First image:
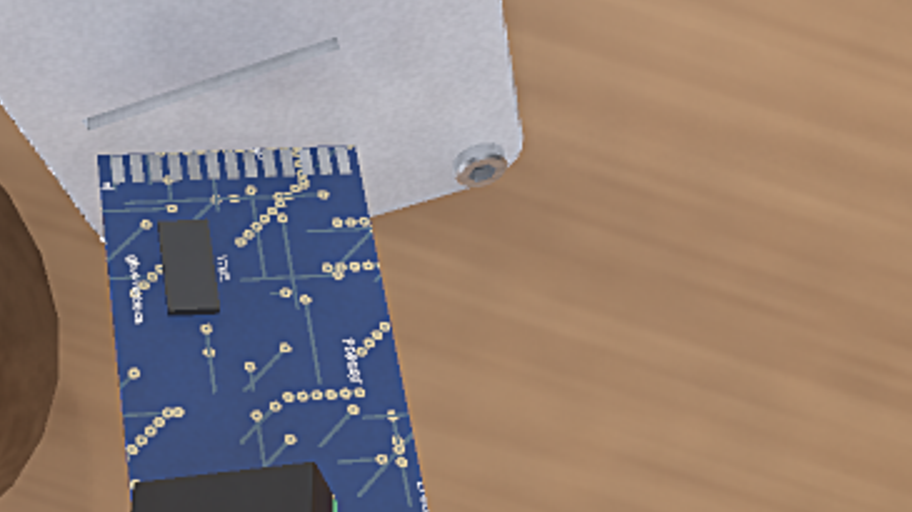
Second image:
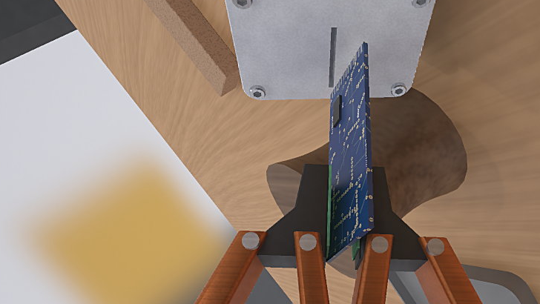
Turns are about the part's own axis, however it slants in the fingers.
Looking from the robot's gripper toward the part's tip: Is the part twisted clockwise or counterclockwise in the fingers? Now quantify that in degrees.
22° clockwise
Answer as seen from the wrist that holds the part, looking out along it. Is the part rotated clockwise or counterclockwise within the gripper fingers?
Clockwise
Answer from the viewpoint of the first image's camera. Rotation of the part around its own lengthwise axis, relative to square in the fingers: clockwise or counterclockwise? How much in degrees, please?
22° clockwise
